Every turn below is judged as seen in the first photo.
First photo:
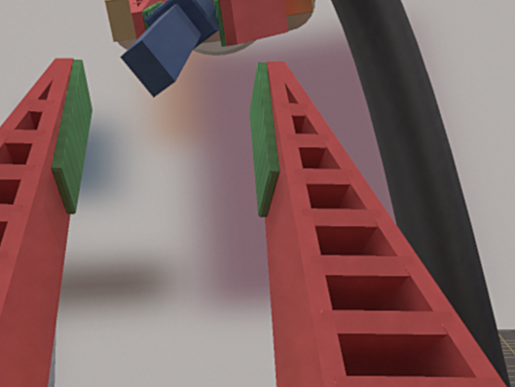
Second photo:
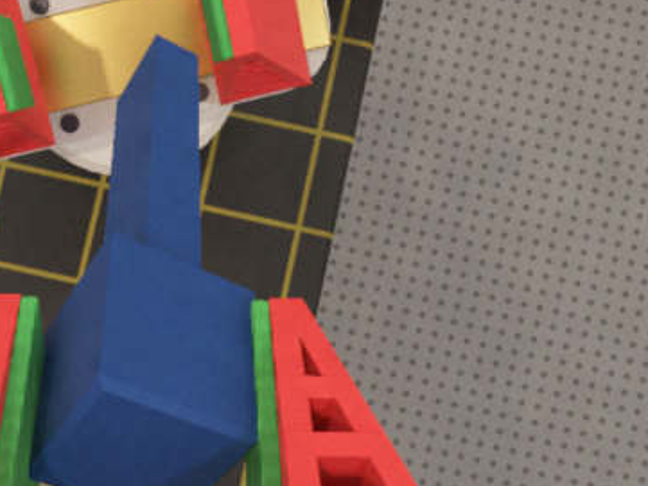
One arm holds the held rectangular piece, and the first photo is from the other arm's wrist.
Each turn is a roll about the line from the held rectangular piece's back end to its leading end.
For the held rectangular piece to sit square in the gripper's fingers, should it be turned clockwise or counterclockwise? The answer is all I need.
clockwise
